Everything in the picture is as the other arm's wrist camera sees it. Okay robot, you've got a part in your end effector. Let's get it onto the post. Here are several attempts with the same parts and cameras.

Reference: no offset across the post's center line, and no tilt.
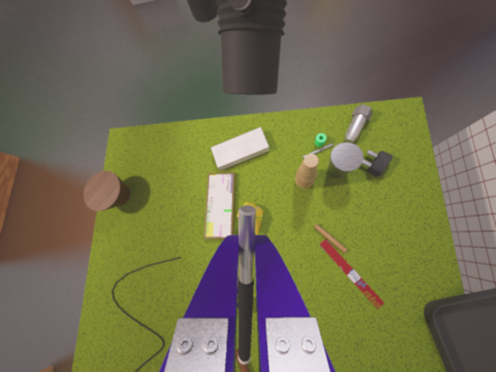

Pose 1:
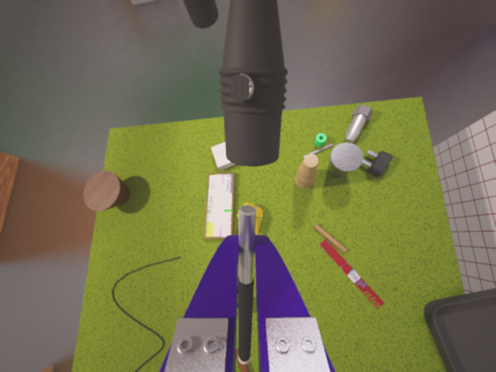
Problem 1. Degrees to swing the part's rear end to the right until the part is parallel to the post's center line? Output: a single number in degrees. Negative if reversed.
1
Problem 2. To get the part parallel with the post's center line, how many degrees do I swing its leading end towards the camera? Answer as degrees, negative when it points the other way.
1
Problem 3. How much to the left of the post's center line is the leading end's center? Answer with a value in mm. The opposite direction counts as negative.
-1.5
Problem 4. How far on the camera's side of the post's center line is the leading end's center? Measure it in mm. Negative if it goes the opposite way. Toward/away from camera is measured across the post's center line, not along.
9.5
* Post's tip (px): [247, 208]
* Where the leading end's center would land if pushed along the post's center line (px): [250, 221]
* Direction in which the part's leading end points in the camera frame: [0.00, 0.88, 0.48]

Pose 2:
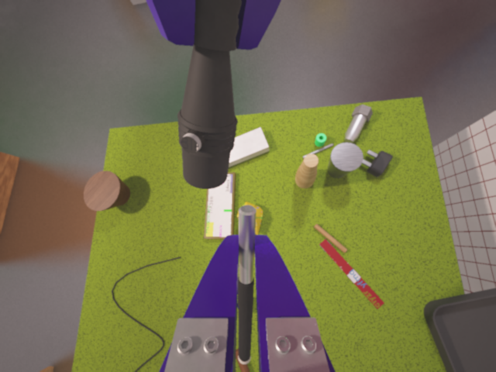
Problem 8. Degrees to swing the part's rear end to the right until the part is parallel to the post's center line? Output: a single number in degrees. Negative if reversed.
-7
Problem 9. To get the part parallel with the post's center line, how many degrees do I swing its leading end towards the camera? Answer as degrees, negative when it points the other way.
16
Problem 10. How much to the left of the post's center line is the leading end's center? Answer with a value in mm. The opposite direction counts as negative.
18.8
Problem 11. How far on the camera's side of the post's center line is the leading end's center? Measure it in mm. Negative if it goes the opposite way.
-4.8
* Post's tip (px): [247, 208]
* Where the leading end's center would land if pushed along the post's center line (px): [208, 204]
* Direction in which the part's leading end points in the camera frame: [-0.17, 0.72, 0.67]

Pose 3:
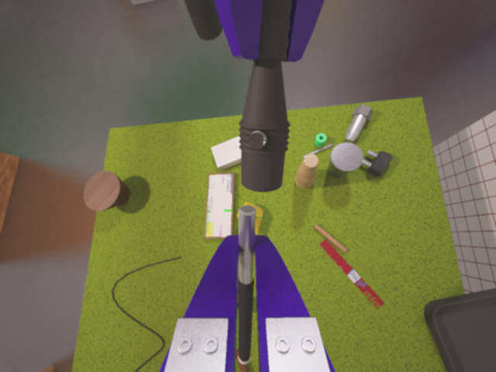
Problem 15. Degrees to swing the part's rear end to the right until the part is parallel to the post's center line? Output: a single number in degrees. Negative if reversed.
0
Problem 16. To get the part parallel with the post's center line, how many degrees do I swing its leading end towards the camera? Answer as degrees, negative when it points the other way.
-1
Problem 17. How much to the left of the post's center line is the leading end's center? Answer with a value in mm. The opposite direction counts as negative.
-6.3
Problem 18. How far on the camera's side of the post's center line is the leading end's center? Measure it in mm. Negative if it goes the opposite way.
-6.1
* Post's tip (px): [247, 208]
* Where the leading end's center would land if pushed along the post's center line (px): [260, 202]
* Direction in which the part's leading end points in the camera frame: [-0.01, 0.89, 0.46]
